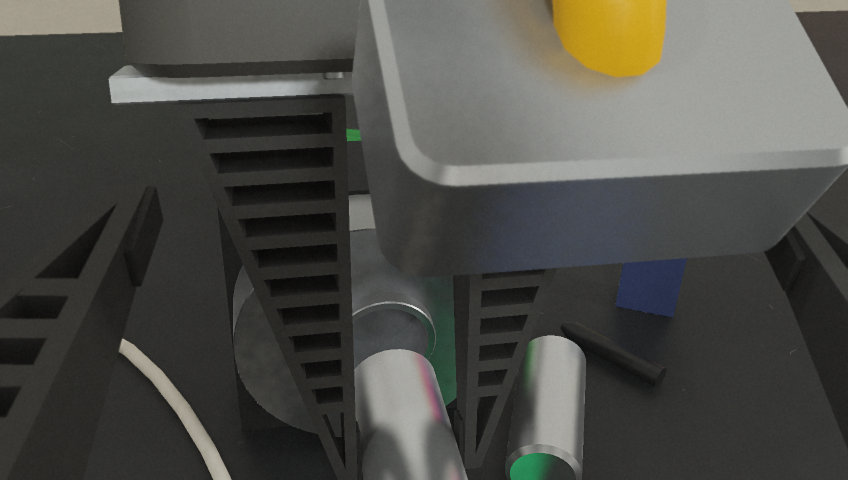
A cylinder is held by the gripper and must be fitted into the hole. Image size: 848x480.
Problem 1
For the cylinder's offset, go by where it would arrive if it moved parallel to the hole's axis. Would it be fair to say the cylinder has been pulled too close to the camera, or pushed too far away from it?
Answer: pulled
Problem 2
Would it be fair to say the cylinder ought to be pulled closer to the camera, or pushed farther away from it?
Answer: pushed
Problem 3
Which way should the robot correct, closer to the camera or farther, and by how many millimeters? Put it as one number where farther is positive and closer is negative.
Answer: +5.9 mm
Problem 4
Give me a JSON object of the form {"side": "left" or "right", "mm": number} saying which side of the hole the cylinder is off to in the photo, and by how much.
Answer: {"side": "left", "mm": 0.7}
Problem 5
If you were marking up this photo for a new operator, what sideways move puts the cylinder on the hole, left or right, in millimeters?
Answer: Right, 0.7 mm
